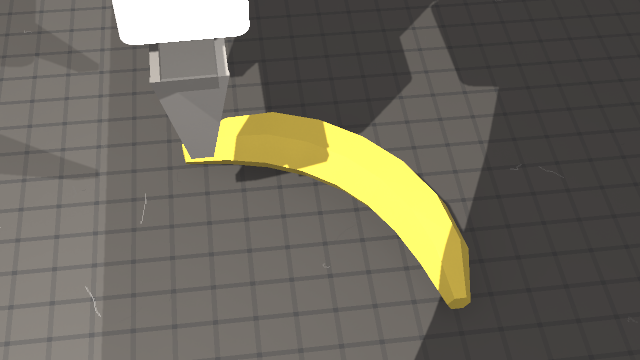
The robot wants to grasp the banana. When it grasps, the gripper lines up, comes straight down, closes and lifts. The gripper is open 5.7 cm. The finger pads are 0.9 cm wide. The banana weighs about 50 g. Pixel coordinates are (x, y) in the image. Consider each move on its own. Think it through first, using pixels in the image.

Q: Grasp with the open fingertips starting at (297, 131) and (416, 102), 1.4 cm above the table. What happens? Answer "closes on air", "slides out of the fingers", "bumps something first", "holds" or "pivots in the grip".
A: Way in: a finger hits the banana at (299, 125).
Answer: bumps something first

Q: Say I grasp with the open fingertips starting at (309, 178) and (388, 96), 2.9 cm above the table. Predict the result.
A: Way in: clear.
Between the pads: nothing. They close 0.5 cm short of it.
Answer: The fingers miss it, and close on air.
